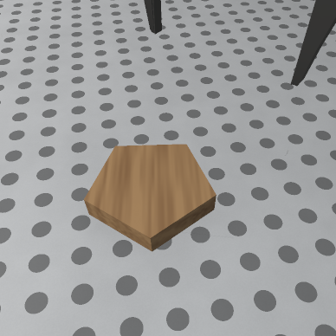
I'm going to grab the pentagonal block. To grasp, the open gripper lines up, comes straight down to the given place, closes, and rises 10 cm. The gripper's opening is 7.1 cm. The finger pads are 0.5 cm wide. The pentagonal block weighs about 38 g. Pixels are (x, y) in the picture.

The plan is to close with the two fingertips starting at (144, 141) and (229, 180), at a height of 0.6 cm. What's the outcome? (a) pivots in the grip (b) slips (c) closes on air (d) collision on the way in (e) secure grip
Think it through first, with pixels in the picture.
Way in: clear.
The fingers overlap it by 0.9 cm from their tips.
They meet a corner or a slope.
That's too steep for friction to hold.
Answer: b
